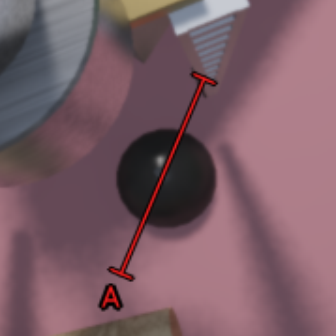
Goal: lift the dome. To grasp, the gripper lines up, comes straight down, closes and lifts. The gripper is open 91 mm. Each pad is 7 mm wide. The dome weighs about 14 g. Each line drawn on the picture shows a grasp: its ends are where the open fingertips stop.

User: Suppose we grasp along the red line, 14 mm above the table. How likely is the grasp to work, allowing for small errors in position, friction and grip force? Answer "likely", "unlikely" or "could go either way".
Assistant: unlikely
